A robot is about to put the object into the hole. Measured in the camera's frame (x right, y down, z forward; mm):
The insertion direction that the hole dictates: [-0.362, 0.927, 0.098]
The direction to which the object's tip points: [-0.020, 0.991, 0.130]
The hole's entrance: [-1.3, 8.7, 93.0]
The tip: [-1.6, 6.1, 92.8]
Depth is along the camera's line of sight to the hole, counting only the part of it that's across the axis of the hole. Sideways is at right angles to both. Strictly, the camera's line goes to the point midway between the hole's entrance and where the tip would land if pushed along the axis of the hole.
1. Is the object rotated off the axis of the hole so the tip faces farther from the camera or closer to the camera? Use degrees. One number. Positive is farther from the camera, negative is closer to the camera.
3
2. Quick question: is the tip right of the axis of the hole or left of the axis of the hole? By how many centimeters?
0.12 cm left
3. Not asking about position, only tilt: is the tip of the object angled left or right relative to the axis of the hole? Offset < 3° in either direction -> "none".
right
